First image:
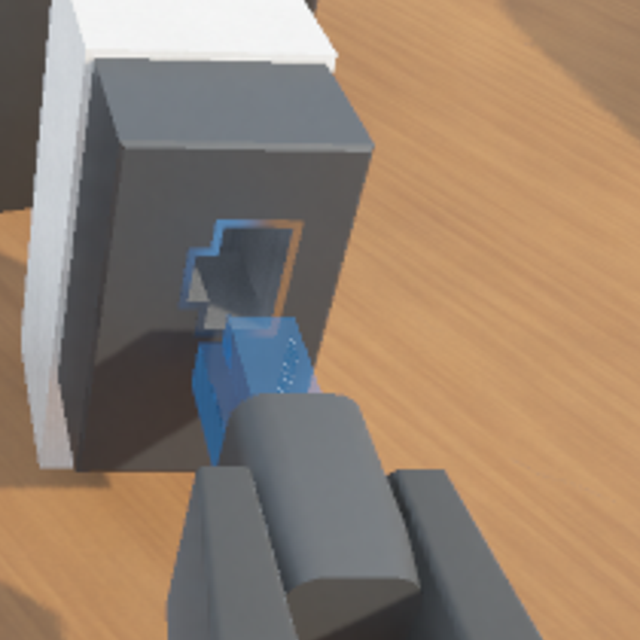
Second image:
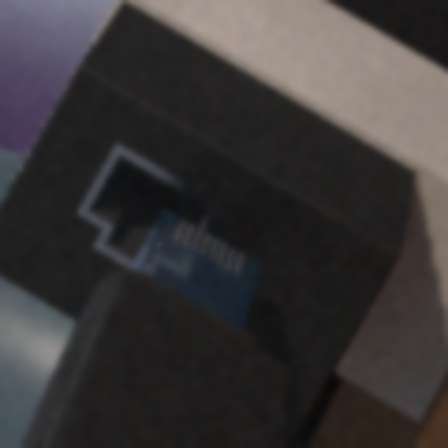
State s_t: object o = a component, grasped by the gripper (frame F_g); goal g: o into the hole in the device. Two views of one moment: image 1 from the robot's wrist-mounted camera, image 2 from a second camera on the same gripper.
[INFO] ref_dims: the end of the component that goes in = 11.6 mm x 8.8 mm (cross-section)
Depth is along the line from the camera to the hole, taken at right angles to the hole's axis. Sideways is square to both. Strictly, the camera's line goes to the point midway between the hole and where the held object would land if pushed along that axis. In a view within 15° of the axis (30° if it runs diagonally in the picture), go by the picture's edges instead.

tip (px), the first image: (249, 362)
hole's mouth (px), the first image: (247, 279)
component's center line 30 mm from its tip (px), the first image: (316, 583)
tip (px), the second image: (197, 262)
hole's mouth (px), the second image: (151, 210)
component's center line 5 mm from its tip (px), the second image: (187, 290)
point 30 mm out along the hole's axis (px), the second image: (67, 383)
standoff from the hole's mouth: 5 mm
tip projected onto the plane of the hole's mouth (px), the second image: (207, 238)
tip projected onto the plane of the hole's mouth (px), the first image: (239, 335)

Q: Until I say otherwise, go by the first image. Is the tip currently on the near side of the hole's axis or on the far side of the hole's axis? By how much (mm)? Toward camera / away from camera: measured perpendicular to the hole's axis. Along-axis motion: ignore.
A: far side, 6 mm

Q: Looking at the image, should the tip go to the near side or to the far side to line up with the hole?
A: near side

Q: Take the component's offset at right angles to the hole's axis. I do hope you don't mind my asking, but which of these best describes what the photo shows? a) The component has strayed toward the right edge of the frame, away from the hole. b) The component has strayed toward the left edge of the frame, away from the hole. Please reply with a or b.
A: b

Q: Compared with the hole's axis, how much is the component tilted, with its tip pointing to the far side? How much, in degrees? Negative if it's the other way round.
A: -1.2

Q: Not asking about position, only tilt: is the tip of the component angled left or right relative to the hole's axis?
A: right

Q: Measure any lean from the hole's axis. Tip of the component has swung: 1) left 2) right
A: 2

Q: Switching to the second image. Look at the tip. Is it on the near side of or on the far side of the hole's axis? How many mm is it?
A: 0 mm
